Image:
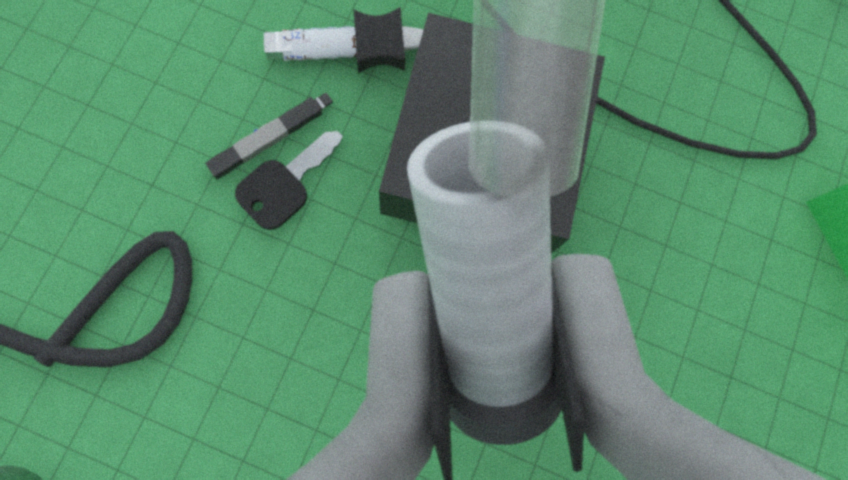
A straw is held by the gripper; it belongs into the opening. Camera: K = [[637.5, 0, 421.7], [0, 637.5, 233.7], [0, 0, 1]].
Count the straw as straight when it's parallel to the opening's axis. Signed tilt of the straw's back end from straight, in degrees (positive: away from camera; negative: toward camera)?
+3°
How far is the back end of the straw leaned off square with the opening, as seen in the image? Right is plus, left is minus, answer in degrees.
7°
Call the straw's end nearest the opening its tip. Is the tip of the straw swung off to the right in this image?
No.
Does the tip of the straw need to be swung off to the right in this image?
Yes.
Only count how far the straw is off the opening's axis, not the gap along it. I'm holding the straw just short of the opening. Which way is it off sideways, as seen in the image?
Right.
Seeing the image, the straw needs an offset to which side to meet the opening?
The left
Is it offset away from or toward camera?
Toward
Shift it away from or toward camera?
Away
